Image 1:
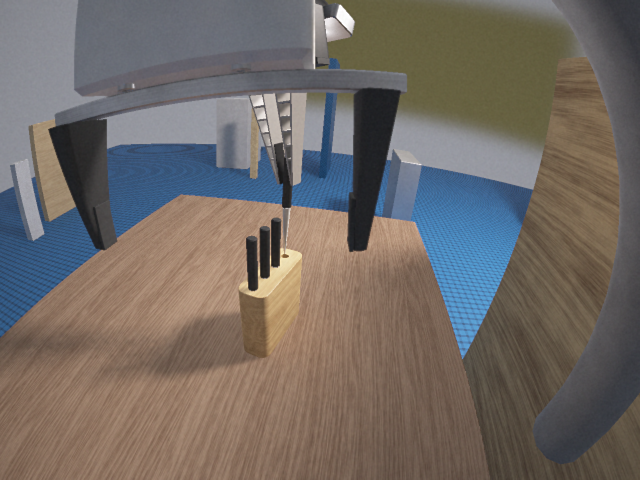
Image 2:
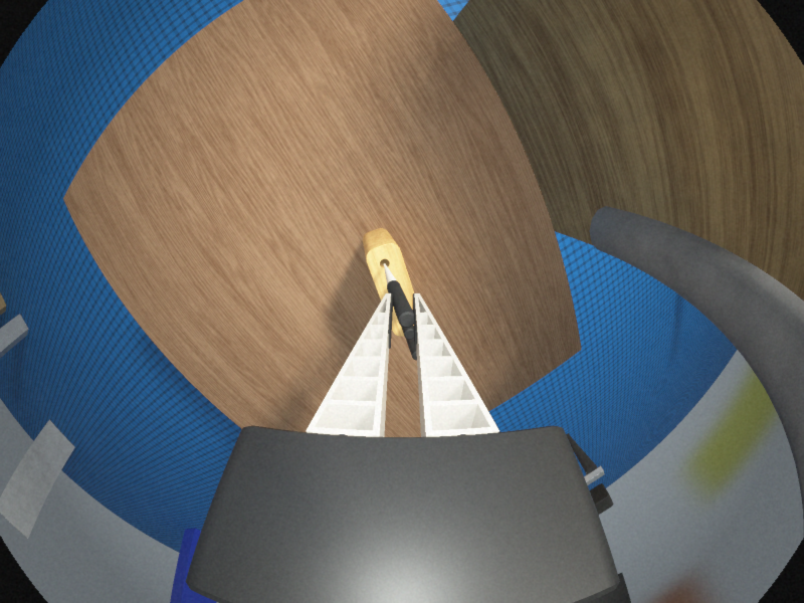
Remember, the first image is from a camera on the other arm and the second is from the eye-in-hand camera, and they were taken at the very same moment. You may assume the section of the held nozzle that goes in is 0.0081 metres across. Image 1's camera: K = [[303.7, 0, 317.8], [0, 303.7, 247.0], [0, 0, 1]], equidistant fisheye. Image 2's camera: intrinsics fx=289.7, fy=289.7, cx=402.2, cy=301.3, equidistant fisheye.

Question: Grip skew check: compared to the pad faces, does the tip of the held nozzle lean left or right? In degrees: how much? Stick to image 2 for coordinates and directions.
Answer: 10° left
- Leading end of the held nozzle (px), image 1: x=284, y=253
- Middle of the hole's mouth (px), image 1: x=284, y=256
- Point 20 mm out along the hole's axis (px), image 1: x=285, y=239
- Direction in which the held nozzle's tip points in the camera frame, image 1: [-0.09, 0.88, 0.48]
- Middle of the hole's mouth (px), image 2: x=384, y=263
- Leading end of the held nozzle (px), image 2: x=384, y=264
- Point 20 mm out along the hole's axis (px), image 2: x=387, y=270
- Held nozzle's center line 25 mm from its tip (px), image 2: x=388, y=273
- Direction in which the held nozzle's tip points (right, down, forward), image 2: [-0.17, -0.40, 0.90]
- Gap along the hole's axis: 2.6 mm
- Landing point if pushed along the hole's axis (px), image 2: x=384, y=263
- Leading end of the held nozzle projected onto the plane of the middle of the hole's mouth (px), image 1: x=284, y=255
